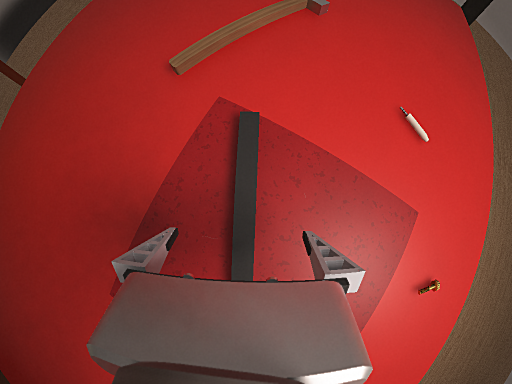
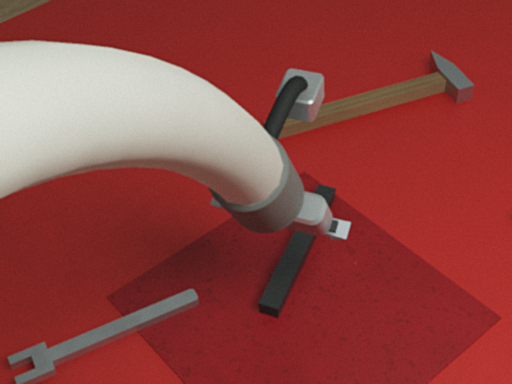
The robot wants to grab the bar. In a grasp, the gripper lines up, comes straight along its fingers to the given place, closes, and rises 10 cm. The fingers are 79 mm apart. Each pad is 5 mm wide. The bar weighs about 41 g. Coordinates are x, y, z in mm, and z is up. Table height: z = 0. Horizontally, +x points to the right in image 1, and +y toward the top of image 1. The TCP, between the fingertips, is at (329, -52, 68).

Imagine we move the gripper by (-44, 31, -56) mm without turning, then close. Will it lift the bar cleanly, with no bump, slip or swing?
No.
